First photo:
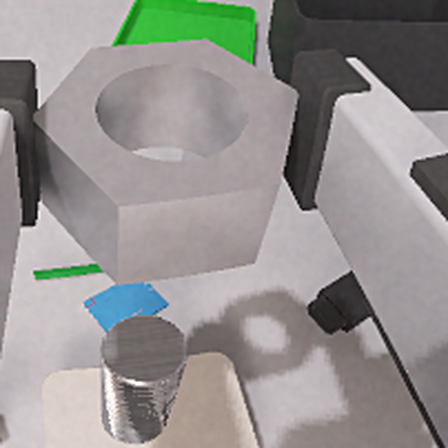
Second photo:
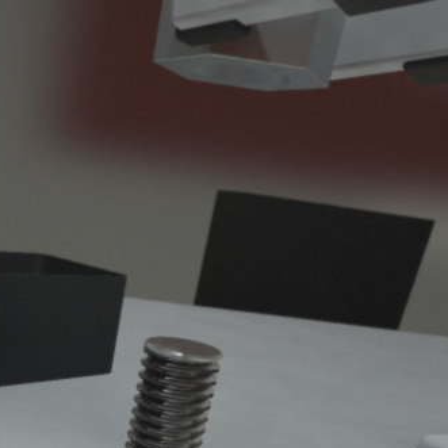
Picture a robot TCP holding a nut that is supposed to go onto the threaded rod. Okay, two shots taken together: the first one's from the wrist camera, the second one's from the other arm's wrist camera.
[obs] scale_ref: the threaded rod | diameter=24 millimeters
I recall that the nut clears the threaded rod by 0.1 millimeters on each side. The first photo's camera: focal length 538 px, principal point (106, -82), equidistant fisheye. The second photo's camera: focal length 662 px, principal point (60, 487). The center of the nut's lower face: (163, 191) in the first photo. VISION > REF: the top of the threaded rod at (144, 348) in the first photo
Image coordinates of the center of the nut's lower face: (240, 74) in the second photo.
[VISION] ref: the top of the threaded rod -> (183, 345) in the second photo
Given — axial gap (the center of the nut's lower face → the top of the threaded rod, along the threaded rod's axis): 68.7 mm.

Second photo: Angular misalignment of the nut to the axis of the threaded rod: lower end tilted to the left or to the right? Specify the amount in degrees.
0°

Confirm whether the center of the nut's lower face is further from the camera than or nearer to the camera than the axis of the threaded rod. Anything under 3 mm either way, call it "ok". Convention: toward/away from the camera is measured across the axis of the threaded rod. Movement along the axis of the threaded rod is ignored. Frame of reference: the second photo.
ok
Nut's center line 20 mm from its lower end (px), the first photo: (172, 109)
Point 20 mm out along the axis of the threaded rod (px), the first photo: (149, 315)
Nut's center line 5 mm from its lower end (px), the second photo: (245, 51)
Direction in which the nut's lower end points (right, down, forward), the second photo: [-0.13, 0.90, 0.42]
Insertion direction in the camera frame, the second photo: [-0.13, 0.90, 0.42]
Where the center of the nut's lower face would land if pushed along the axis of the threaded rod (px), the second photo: (183, 345)
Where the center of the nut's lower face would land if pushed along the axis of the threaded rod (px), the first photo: (144, 347)
